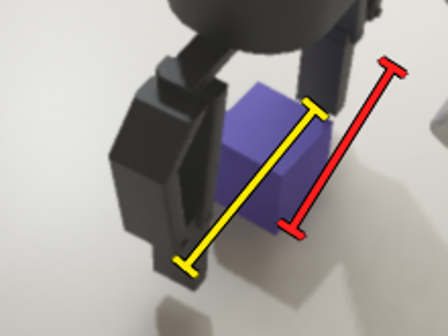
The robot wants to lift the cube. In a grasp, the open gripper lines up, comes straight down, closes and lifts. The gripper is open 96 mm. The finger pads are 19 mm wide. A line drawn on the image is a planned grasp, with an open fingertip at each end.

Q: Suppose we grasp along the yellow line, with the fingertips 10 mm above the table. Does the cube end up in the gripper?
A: Yes
